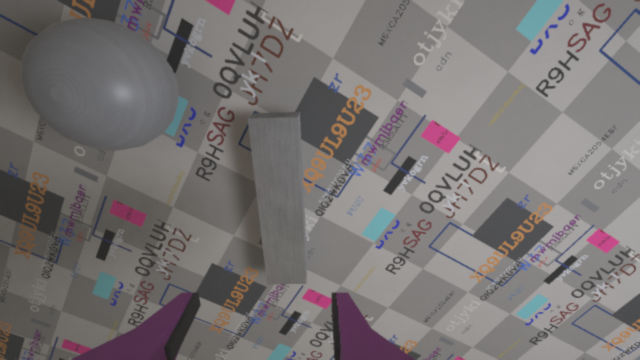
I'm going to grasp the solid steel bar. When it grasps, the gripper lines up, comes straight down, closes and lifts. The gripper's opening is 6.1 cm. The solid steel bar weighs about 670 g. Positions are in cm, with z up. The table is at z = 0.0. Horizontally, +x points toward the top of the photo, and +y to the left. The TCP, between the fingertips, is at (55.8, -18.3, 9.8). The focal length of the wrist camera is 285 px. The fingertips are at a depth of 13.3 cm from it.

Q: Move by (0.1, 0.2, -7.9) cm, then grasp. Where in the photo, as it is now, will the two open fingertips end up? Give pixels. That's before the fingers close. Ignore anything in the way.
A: (239, 213) and (324, 213)

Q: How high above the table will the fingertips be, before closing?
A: 1.9 cm

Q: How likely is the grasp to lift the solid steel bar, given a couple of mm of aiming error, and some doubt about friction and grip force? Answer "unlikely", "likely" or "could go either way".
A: could go either way

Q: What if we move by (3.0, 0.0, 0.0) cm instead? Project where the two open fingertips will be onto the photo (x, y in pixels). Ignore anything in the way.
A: (188, 243) and (332, 243)

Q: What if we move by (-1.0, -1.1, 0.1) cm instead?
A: (225, 315) and (353, 315)

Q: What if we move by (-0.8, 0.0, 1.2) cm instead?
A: (192, 333) and (332, 333)

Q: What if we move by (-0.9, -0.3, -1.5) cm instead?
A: (218, 289) and (335, 289)

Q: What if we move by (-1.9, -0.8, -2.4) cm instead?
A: (236, 292) and (343, 292)

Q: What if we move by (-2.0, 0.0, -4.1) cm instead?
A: (230, 273) and (328, 273)

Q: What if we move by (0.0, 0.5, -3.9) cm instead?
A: (217, 248) and (320, 248)
